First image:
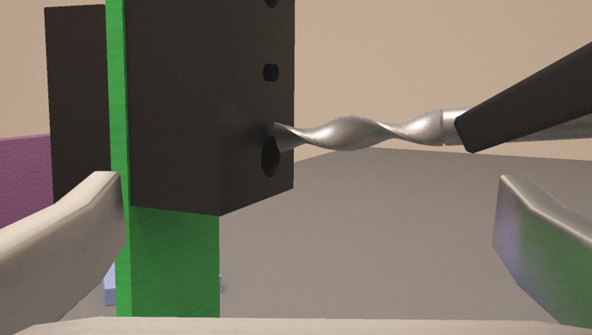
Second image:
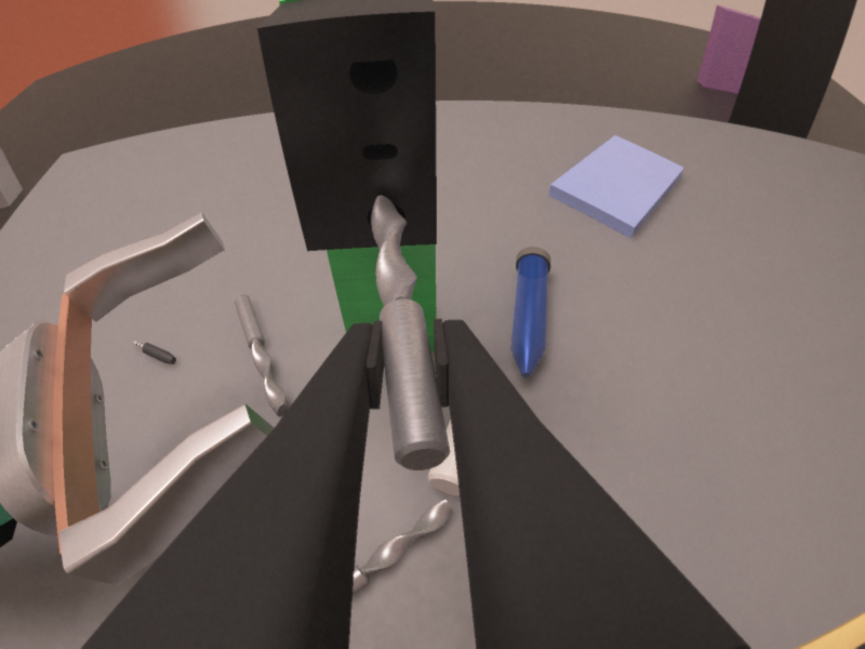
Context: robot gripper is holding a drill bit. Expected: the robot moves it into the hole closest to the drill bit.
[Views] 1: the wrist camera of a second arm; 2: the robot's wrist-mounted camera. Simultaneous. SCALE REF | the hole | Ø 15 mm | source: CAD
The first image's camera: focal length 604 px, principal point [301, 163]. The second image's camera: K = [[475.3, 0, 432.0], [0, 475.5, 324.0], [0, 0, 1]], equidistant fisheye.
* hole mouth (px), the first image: [270, 156]
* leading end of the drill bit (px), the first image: [278, 137]
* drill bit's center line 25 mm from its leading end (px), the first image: [346, 133]
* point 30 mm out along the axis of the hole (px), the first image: [349, 162]
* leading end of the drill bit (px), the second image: [386, 207]
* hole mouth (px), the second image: [386, 218]
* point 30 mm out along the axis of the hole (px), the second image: [384, 272]
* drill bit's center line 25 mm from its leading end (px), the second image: [391, 246]
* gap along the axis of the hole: 3 mm
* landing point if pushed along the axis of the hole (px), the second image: [386, 203]
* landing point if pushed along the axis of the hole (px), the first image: [271, 137]
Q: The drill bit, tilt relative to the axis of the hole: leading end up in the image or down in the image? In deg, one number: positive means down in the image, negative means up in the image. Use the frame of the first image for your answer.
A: 6
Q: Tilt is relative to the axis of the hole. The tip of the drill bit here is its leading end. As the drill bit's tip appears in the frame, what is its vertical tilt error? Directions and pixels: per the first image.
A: Tip tilted down
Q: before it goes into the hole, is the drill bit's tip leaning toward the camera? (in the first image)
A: yes
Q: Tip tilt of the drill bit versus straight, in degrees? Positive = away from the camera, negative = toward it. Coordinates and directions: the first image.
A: -5°
